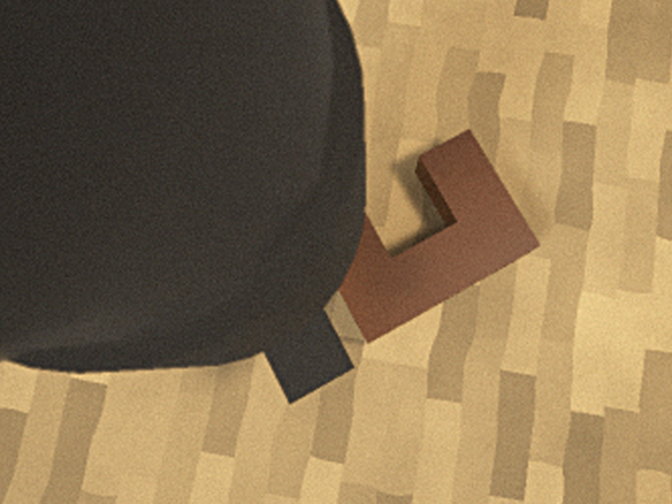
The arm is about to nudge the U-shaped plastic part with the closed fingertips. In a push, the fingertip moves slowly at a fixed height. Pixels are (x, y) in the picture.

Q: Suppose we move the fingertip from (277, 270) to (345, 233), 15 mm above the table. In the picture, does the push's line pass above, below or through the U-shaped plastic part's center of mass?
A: Above it

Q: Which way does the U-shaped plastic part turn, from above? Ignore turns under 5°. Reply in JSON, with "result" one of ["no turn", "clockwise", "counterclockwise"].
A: {"result": "clockwise"}
